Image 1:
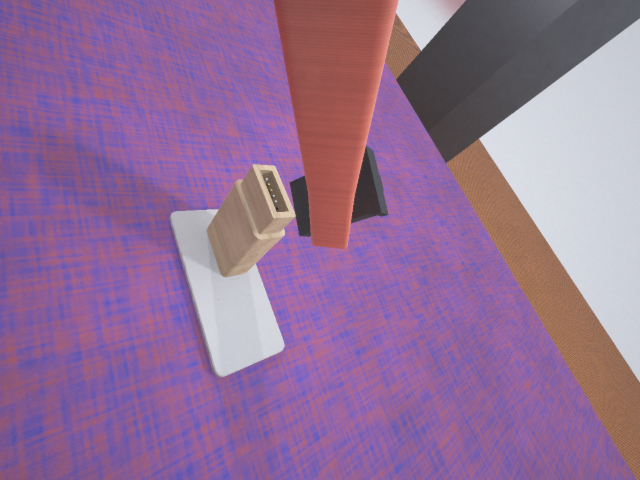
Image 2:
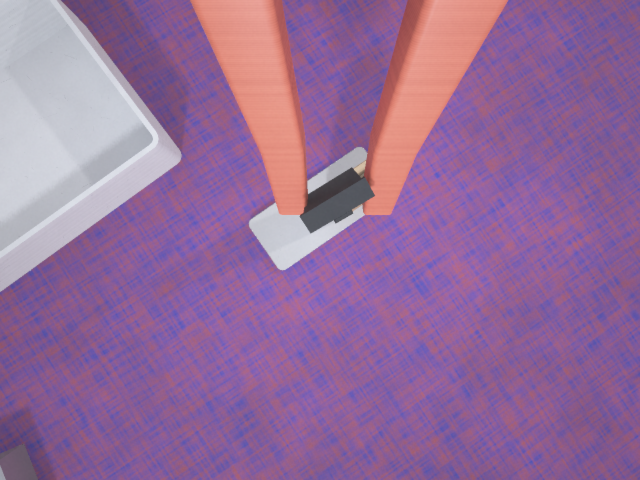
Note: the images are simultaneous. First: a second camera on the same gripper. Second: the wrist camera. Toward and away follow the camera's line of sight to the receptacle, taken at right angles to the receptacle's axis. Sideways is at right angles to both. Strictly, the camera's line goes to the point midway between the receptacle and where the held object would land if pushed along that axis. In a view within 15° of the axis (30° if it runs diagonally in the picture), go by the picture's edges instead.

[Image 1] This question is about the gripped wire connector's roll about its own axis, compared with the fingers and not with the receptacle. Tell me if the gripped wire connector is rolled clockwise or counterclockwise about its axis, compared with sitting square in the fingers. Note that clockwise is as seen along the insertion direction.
counterclockwise
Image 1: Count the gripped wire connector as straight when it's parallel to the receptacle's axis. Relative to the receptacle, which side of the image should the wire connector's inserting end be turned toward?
Right
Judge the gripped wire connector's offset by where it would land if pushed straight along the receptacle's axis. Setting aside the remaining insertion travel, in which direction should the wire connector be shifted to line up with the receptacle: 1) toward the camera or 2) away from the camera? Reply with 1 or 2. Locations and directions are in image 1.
2
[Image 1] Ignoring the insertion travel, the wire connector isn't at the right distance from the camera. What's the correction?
Move it farther from the camera.
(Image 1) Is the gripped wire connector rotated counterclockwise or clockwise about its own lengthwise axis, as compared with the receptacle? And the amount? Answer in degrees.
clockwise, 3 deg
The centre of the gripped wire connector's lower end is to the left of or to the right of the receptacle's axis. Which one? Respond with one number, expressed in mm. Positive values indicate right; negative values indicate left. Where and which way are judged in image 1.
11
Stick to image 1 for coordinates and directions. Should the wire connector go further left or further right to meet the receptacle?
left
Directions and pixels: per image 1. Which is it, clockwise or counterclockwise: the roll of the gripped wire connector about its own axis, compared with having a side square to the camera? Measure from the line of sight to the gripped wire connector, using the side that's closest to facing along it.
clockwise
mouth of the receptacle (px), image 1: (274, 190)
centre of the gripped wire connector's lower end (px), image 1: (298, 209)
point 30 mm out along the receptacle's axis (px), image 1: (319, 133)
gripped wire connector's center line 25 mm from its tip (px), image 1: (367, 183)
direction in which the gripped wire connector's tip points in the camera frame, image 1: [-0.82, 0.25, 0.52]
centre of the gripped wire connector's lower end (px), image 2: (332, 187)
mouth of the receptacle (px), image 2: (365, 176)
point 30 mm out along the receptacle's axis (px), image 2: (385, 150)
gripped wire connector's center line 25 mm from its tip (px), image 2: (336, 203)
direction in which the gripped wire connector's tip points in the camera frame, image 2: [0.00, -0.34, 0.94]
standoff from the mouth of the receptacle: 11 mm
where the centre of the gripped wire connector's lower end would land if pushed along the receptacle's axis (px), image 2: (330, 193)
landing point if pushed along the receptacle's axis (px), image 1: (282, 226)
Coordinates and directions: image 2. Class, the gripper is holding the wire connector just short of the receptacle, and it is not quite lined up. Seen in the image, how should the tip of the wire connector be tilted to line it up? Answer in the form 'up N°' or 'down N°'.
down 22°
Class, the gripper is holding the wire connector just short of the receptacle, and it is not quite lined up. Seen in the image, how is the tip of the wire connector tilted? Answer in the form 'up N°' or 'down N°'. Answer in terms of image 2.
up 22°
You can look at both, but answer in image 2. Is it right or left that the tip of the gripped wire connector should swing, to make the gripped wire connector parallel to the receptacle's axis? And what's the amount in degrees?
left, 2 deg
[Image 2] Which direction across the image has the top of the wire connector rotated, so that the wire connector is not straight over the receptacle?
Left
